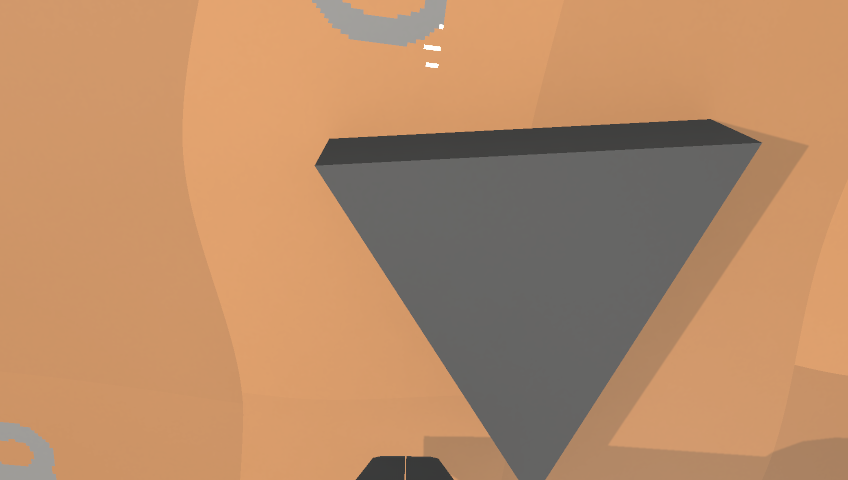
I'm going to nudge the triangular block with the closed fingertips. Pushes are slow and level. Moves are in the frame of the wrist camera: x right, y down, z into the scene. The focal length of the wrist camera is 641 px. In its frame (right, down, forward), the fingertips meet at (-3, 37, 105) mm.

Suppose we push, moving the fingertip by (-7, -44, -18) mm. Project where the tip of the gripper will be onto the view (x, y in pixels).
(346, 183)

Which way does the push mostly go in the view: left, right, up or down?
up

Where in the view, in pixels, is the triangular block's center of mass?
(526, 265)

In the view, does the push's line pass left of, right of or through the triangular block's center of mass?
Left of it

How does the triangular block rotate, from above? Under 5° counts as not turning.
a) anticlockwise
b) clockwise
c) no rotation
b
